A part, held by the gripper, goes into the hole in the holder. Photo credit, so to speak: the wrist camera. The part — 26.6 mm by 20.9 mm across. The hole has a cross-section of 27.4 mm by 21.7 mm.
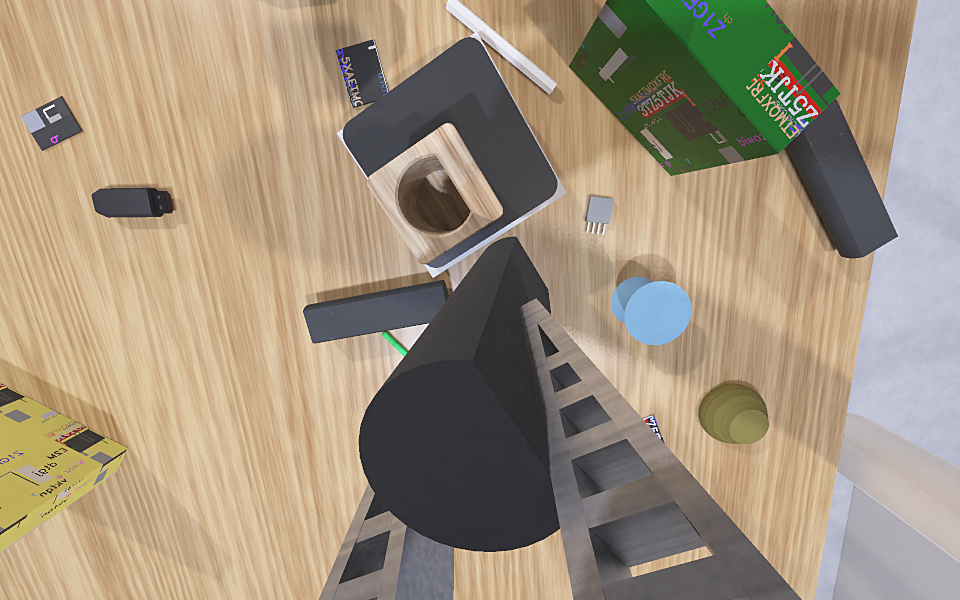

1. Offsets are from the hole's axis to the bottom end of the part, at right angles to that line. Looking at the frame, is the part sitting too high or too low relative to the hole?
Too low
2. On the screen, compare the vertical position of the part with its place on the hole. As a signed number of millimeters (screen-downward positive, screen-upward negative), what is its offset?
+26.8 mm
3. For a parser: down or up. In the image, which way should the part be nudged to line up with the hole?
up
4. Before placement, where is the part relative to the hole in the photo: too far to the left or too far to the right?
It's too far to the right.
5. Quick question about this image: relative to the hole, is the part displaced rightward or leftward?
It's displaced rightward.
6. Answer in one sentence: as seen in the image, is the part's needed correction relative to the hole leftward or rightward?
Its needed correction is leftward.
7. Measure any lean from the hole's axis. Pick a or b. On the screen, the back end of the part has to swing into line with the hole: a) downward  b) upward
b
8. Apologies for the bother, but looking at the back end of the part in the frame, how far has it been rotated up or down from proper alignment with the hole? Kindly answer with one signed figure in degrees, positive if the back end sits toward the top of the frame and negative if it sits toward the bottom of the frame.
-5°
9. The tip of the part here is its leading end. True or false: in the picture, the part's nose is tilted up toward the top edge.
True
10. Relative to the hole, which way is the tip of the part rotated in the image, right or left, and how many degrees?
Right, 8 degrees
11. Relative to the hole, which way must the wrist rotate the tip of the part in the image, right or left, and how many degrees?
Left, 8 degrees
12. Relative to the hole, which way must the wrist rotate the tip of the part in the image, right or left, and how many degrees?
Left, 8 degrees
